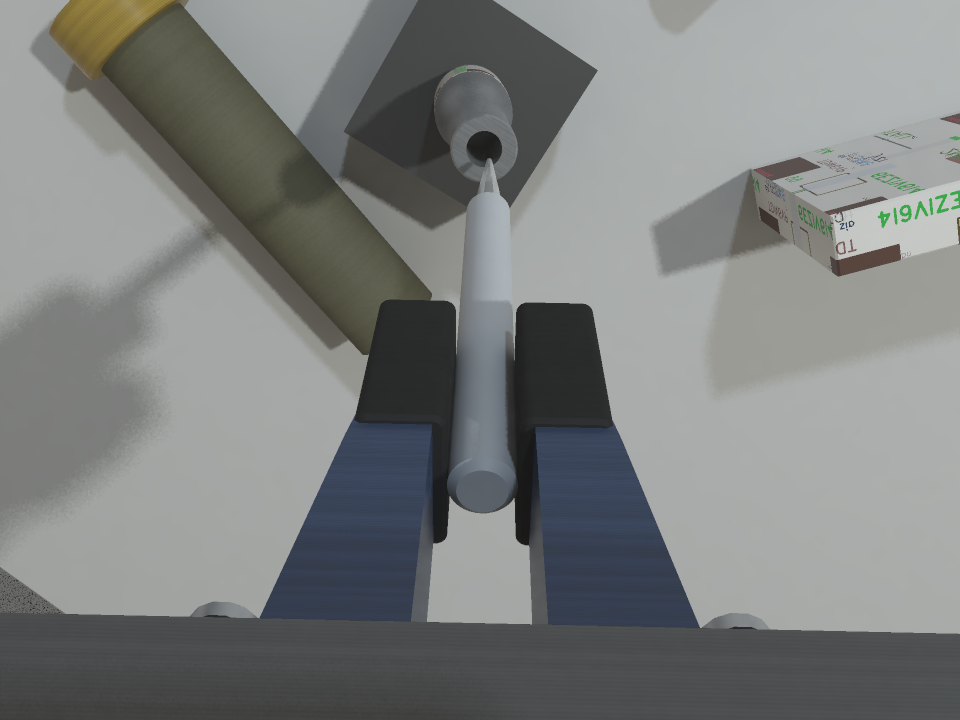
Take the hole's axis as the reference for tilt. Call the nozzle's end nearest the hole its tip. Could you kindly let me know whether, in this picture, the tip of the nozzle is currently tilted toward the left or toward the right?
The tip is tilted toward the right.

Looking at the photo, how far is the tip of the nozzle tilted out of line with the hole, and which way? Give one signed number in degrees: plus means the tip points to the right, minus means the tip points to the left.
3.3°

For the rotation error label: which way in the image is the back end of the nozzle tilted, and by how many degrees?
Left, 3.3°

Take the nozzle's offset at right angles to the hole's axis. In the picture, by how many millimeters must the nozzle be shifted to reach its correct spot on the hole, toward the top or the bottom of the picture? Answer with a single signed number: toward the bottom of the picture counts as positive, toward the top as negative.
-1 mm

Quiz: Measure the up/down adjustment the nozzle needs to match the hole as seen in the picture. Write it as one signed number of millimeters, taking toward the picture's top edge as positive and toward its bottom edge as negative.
+1 mm

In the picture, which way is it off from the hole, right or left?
right

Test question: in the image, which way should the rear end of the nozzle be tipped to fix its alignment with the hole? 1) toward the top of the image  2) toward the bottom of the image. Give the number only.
1
